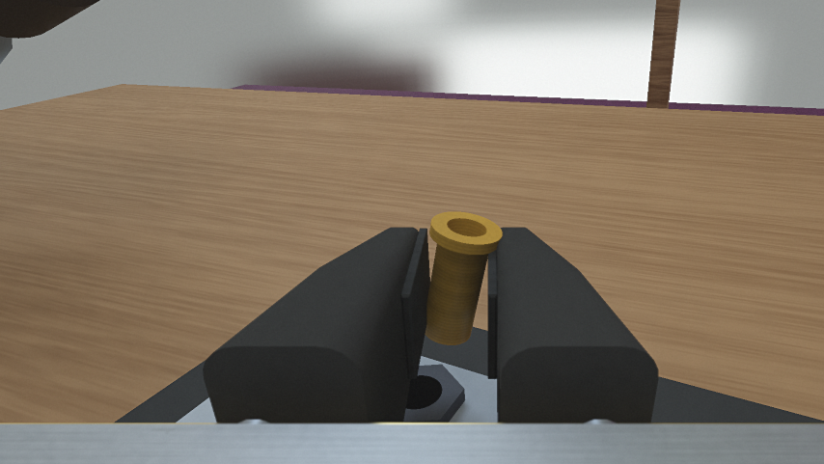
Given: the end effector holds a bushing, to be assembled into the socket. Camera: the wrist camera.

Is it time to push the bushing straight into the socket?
No. Tilt the bushing's top 13° left, pivoting on its lower end. Shift the bushing 7.1 mm left and 0.8 mm toward the camera. Then guide it straight in.
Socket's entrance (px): (417, 391)
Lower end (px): (446, 330)
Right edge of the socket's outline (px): (442, 388)
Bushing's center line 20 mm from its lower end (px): (464, 239)
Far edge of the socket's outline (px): (416, 375)
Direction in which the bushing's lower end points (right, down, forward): [-0.19, 0.87, 0.45]
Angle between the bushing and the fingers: 89°
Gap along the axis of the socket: 13.7 mm
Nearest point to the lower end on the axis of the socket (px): (410, 337)
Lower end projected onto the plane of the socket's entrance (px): (451, 384)
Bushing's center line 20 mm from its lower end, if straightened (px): (438, 238)
